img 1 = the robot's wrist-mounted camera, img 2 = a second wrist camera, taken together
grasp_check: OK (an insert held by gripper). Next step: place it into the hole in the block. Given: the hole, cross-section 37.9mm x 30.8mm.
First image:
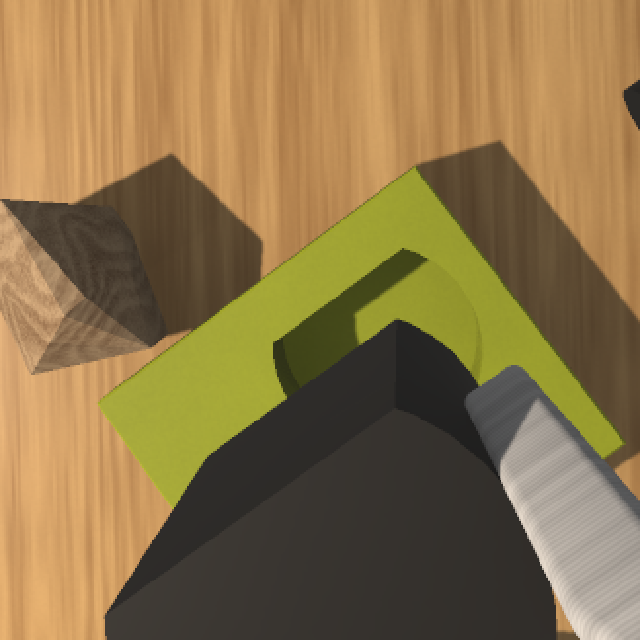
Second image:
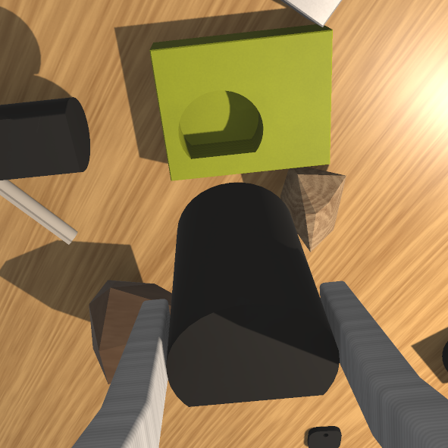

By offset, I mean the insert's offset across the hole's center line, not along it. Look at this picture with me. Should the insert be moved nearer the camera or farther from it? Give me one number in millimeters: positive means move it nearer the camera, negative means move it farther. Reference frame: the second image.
+1.4 mm

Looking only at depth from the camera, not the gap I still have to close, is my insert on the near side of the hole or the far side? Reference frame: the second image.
It's on the far side.
